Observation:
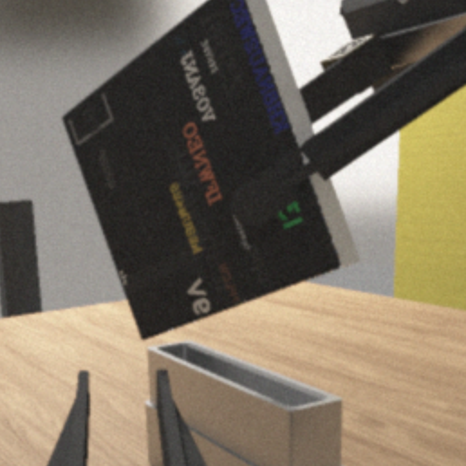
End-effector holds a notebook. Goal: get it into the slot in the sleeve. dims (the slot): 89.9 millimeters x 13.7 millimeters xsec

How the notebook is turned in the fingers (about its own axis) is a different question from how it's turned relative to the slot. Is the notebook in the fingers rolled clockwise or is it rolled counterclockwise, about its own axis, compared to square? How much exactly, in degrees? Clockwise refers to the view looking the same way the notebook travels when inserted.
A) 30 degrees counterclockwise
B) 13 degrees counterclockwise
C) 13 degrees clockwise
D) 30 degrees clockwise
A
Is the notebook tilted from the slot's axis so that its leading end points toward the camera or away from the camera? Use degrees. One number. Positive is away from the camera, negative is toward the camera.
-12
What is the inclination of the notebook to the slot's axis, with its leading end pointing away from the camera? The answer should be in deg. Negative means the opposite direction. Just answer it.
-12
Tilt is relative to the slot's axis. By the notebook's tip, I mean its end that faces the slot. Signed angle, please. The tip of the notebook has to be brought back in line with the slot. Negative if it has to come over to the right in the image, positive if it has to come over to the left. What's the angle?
18°
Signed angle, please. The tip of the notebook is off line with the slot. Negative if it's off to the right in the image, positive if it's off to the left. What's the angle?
-18°
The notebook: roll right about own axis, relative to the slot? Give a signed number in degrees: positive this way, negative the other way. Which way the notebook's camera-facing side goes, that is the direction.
+21
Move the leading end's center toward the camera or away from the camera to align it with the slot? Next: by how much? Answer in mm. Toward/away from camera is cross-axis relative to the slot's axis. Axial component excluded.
Hard to tell from this view: somewhere between 9.0 mm away and 20.0 mm away. A closer look or another angle would help.
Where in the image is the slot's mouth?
(230, 369)
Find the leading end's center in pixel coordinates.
(238, 305)
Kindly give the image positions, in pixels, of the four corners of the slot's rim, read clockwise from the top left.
(157, 347), (186, 342), (327, 397), (292, 405)
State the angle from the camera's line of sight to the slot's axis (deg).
74 degrees
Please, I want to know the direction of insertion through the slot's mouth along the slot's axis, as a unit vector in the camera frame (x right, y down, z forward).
[0.06, 0.97, 0.25]
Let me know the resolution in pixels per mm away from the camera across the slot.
0.8
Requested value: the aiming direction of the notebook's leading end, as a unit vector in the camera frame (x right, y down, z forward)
[0.34, 0.94, 0.00]
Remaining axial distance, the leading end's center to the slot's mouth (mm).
26.2 mm
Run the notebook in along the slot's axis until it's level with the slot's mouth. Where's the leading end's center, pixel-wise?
(239, 379)
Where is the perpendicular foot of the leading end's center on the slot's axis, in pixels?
(229, 298)
